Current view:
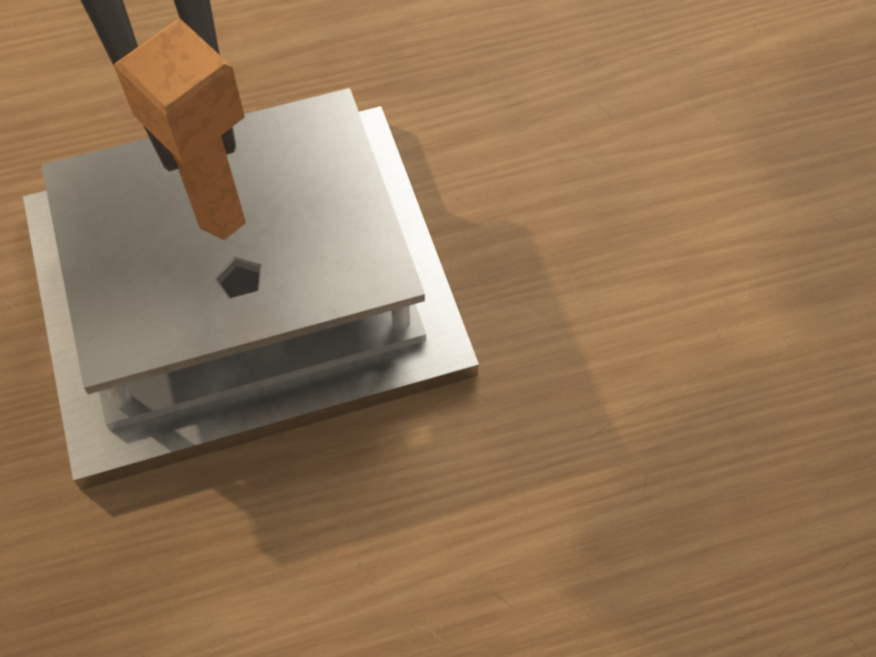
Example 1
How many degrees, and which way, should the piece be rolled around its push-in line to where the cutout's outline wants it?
26° clockwise.

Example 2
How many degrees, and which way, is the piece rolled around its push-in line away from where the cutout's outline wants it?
26° counterclockwise.

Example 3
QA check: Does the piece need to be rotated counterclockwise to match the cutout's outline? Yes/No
No

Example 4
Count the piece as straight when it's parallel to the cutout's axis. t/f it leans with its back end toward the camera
true

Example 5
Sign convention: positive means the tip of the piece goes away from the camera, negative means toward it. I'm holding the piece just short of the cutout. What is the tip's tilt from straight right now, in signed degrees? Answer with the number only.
5

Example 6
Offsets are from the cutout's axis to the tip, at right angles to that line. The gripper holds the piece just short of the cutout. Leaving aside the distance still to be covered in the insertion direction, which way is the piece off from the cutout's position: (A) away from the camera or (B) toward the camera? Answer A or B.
A

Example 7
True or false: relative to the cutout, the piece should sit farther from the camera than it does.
False
